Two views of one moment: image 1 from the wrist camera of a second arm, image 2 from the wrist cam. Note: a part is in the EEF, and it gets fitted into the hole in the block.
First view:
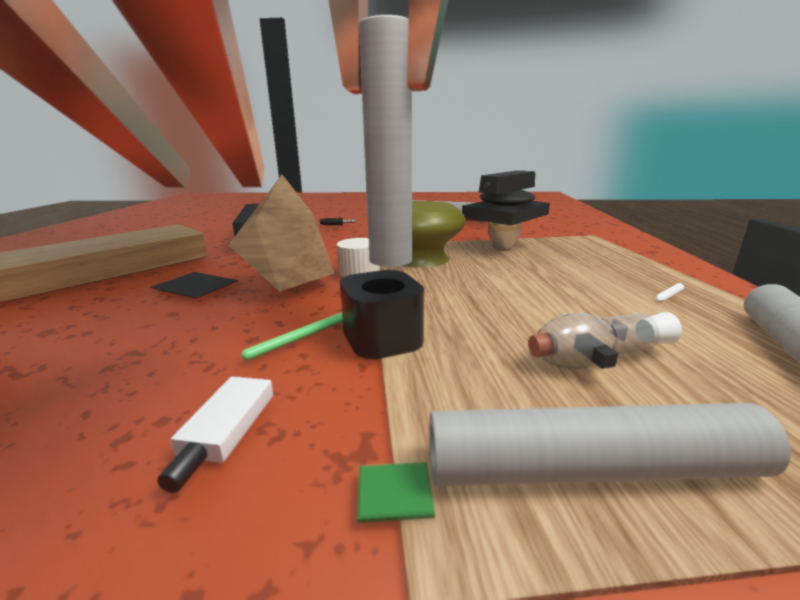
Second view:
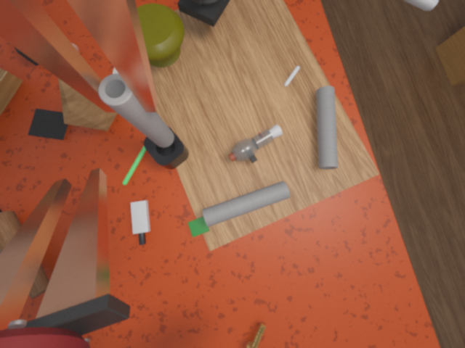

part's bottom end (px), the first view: x=390, y=259
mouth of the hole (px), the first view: x=383, y=285
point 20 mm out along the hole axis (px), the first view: x=382, y=244
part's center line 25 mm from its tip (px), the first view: x=389, y=206
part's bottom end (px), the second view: x=164, y=137
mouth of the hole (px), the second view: x=165, y=146
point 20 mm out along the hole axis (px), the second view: x=159, y=141
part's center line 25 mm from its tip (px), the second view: x=155, y=129
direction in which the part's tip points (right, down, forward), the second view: [0.00, 0.16, 0.99]
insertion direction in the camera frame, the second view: [0.00, 0.16, 0.99]
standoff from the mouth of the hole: 10.8 mm
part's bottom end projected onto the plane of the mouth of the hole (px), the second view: x=167, y=140
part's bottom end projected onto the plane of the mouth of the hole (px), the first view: x=391, y=281
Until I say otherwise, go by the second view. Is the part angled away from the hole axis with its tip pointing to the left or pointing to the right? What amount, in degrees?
0 degrees
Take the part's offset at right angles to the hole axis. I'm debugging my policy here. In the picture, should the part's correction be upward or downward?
Downward
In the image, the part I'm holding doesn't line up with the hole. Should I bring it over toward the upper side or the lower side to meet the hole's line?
lower
